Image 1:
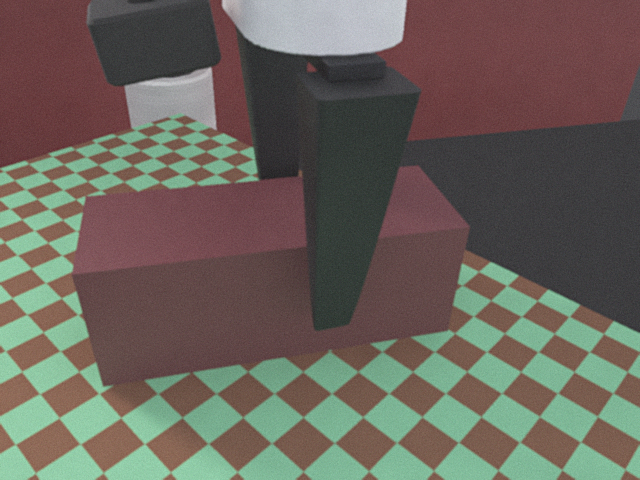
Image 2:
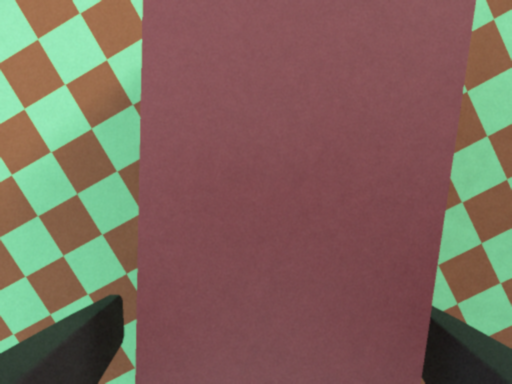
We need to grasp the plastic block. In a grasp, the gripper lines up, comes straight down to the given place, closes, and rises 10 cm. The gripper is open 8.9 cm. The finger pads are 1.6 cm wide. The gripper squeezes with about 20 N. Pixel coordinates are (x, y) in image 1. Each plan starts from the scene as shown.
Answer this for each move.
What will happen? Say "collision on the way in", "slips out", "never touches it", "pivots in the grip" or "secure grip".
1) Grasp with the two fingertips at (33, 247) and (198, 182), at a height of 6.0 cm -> slips out
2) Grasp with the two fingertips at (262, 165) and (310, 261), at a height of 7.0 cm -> never touches it
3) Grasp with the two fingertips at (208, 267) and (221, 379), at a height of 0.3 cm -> secure grip
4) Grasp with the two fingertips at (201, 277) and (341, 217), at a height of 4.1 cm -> collision on the way in
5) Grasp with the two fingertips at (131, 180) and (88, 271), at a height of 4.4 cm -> collision on the way in
